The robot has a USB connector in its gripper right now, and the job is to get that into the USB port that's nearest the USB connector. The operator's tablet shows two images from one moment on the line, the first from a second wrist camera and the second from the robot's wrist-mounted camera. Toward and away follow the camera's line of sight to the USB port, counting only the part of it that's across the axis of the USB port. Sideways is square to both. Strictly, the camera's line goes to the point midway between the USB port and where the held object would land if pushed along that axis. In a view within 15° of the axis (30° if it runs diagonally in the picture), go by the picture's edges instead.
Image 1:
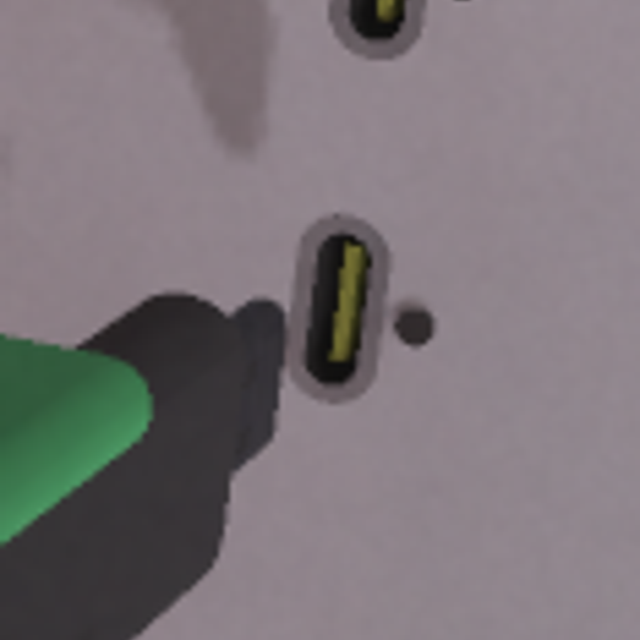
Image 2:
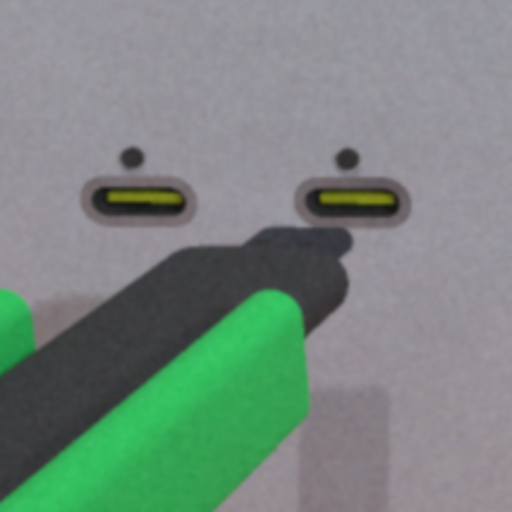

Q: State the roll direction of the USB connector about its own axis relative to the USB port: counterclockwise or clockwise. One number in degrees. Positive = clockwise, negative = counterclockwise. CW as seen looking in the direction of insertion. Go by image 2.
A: 0

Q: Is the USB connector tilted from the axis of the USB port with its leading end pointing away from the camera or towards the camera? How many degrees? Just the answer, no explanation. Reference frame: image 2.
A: 0°

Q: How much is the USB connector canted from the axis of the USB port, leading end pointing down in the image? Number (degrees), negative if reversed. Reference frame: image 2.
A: 0

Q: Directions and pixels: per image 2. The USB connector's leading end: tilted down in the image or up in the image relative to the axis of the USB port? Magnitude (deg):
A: 0°

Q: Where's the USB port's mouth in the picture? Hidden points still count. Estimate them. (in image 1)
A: (338, 309)

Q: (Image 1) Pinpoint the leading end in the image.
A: (259, 372)

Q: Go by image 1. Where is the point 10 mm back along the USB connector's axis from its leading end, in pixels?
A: (139, 466)

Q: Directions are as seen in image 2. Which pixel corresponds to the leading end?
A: (306, 239)

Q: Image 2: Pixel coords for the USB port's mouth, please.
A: (352, 202)

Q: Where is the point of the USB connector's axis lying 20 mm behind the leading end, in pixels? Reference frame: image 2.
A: (156, 360)

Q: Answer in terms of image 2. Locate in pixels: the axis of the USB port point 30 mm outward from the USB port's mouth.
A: (134, 379)

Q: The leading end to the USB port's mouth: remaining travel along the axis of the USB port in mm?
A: 8 mm

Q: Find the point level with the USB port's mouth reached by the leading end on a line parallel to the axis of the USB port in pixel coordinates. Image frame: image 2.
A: (352, 201)

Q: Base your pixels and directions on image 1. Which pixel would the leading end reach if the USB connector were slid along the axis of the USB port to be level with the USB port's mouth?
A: (339, 309)
